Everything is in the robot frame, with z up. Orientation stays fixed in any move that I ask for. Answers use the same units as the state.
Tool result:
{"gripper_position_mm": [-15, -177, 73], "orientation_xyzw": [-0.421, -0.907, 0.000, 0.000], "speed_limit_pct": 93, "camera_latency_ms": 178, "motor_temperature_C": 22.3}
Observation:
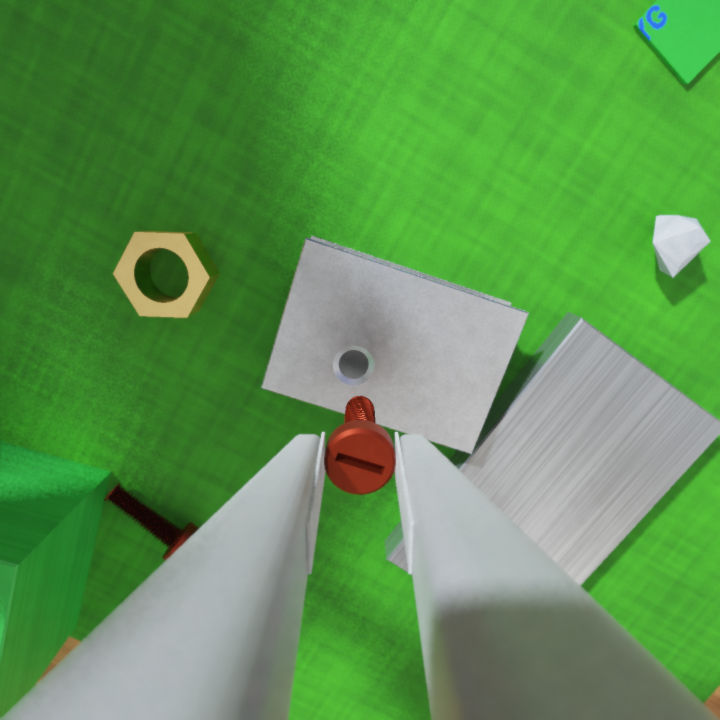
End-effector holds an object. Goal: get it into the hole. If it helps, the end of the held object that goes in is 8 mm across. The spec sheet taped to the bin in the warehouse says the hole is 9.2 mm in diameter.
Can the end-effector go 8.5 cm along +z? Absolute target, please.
[-15, -177, 158]
